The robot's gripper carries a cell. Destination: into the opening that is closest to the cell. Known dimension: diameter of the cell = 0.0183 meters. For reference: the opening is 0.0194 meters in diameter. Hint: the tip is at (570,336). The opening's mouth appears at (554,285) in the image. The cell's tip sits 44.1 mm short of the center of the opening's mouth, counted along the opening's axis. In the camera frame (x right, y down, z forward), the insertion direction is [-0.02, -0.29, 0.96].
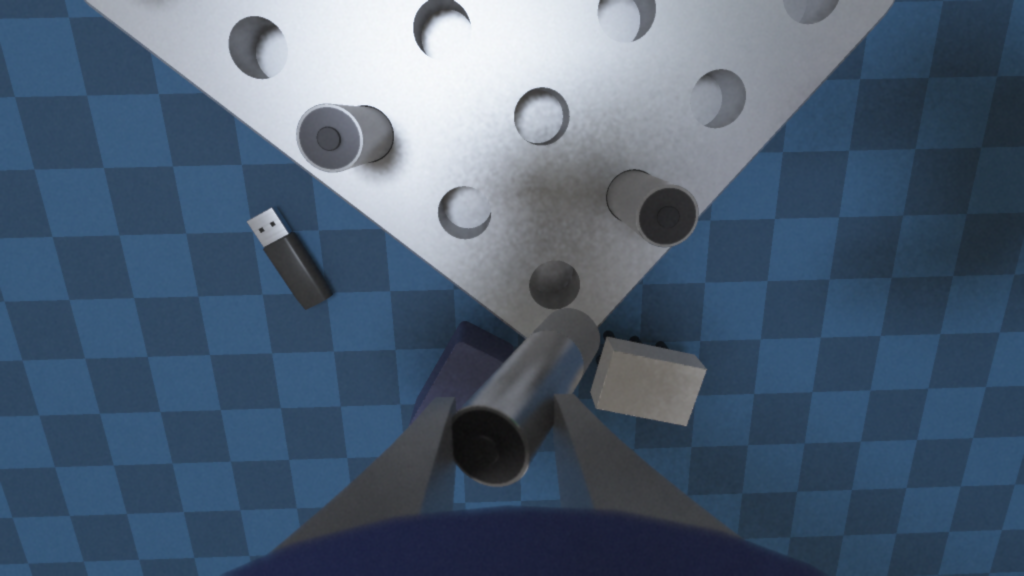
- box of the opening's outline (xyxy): [529, 260, 580, 309]
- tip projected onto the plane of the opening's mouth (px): (556,292)
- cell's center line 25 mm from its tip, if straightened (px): (582,372)

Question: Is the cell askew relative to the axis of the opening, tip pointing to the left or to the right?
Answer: right

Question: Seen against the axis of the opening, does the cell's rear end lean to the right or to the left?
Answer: left

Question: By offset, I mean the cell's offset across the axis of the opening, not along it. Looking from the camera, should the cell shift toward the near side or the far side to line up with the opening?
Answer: Near side

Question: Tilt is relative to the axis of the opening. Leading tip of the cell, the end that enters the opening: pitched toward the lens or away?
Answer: Away

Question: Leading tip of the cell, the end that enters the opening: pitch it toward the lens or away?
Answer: Toward the lens
